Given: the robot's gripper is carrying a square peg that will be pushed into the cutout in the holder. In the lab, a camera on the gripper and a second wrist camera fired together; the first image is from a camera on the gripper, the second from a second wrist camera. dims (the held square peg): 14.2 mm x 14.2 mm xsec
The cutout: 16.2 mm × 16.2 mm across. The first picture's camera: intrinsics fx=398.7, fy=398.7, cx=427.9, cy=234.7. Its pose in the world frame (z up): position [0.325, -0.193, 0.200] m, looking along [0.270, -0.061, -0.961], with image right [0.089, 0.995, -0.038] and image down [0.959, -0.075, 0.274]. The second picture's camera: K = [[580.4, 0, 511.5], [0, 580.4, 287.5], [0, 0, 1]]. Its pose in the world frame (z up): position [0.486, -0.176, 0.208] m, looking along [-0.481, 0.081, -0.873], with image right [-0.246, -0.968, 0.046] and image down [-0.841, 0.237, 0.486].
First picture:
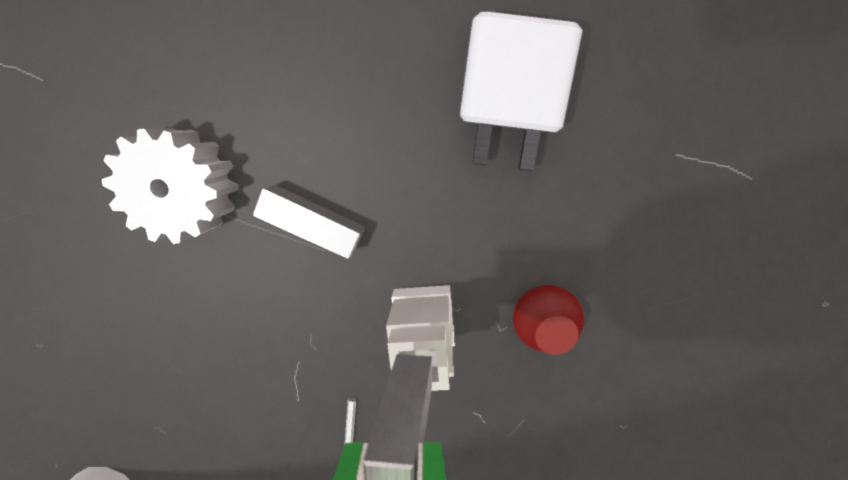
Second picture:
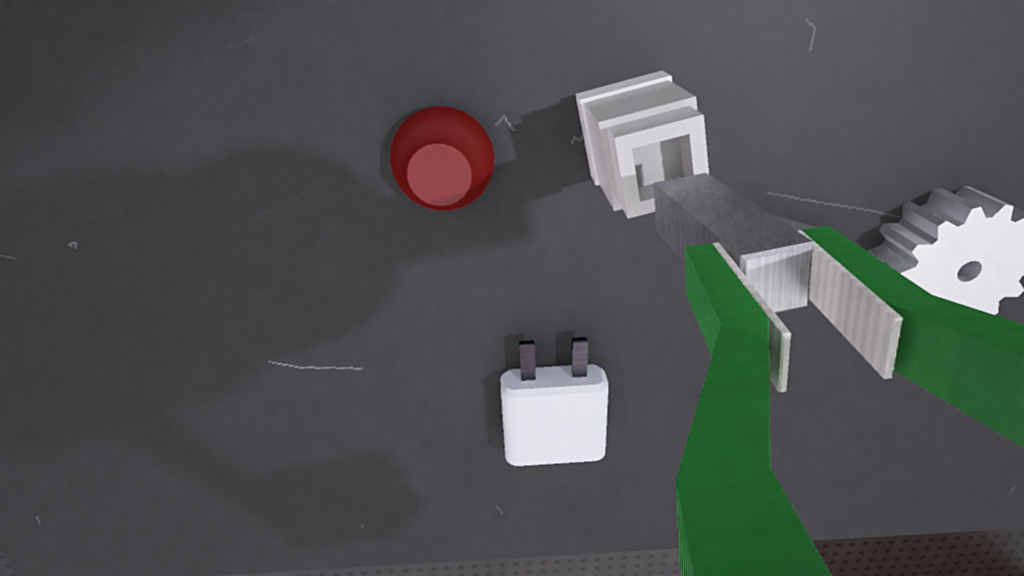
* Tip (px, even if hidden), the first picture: (414, 369)
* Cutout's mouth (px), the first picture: (418, 366)
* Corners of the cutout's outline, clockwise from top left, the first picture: (398, 351), (436, 349), (439, 382), (402, 383)
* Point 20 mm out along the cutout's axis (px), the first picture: (415, 397)
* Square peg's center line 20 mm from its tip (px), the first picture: (406, 404)
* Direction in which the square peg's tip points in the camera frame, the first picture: [0.11, -0.31, 0.94]
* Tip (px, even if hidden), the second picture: (679, 201)
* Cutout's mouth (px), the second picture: (664, 168)
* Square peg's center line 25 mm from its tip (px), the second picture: (718, 234)
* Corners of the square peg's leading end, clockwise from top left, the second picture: (655, 184), (701, 175), (702, 218), (657, 227)
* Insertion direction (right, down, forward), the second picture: [-0.05, -0.49, 0.87]
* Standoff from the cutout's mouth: 11 mm
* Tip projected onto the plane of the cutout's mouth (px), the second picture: (668, 188)
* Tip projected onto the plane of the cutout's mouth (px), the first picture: (416, 354)
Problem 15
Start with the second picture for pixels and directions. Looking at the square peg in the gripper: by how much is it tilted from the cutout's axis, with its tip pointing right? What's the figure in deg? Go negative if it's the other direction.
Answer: -4
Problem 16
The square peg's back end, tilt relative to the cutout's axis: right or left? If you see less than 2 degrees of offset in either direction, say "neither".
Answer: Right
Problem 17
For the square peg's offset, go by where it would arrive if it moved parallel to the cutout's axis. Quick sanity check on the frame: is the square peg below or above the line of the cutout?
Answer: Below
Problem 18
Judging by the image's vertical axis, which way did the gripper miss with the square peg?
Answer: Down
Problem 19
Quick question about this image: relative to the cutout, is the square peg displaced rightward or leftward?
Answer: It's displaced rightward.
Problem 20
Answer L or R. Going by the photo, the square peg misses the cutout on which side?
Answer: R
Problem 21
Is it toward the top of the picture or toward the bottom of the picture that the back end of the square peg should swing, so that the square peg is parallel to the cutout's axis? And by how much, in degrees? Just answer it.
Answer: Down, 3 degrees
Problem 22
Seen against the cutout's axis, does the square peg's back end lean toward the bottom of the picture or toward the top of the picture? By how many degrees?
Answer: Up, 3 degrees
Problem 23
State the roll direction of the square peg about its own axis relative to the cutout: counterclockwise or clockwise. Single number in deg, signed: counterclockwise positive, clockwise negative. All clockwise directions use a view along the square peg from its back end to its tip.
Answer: -5
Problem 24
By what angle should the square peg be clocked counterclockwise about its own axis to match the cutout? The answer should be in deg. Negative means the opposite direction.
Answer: 5
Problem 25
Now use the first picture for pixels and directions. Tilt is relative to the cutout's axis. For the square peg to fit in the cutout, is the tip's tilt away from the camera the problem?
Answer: No
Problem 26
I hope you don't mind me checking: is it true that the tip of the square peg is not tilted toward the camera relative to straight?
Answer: No
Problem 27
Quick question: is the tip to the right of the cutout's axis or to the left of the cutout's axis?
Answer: Left
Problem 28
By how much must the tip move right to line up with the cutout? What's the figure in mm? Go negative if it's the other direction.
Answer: 2
